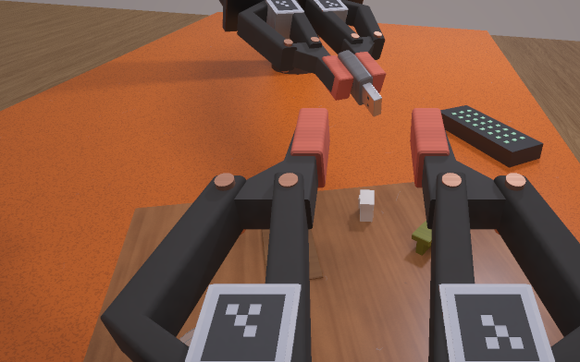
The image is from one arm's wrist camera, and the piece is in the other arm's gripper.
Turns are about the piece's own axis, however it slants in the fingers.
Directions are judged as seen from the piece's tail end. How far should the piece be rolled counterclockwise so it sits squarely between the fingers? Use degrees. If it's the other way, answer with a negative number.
15
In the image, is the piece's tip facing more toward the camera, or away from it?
toward
